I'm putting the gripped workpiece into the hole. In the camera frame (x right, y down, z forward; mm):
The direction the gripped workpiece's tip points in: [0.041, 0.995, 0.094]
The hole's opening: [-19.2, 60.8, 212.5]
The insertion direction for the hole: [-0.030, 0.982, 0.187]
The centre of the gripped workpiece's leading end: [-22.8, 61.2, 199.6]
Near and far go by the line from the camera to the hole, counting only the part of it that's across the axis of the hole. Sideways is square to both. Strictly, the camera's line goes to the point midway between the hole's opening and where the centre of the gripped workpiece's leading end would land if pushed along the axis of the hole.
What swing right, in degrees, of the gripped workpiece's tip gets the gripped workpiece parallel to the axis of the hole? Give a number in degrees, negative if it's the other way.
-3.5
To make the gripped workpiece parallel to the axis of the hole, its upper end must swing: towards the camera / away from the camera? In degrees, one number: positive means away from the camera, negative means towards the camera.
-5.7
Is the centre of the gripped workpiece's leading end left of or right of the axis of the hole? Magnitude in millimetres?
left, 4.8 mm
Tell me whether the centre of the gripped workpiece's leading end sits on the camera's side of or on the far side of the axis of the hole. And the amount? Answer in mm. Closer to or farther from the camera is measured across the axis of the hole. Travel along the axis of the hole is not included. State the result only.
camera's side, 12.3 mm
